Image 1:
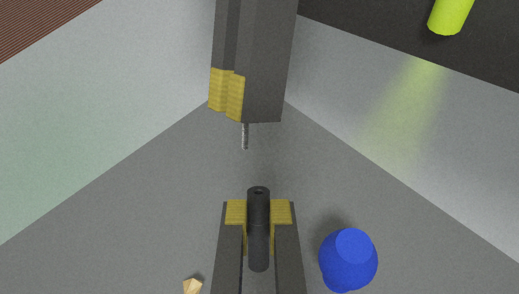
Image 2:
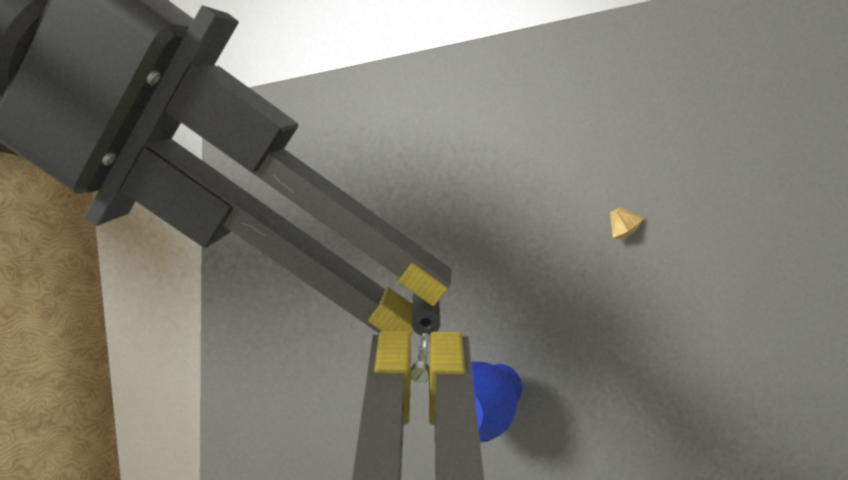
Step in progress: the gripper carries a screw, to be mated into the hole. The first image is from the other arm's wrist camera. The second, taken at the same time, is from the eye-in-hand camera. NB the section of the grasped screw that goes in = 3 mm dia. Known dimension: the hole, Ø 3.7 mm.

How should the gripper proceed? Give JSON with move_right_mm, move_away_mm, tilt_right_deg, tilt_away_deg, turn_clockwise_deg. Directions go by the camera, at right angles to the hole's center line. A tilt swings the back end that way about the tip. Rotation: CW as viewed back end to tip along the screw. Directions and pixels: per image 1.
{"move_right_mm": 5.9, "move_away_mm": 4.2, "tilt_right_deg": -2, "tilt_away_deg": 4, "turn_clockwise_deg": 0}
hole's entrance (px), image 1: (258, 191)
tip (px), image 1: (244, 148)
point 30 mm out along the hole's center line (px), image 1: (258, 132)
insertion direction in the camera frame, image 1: [0.00, 0.92, 0.39]
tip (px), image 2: (425, 337)
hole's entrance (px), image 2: (426, 323)
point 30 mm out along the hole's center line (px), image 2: (426, 366)
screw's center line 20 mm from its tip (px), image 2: (420, 370)
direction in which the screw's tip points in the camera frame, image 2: [0.08, -0.31, 0.95]
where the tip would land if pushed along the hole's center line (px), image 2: (425, 305)
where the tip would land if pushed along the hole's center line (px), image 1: (245, 196)
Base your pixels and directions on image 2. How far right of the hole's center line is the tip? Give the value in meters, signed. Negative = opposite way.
0.0000
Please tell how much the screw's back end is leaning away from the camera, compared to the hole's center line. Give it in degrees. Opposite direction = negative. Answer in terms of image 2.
0
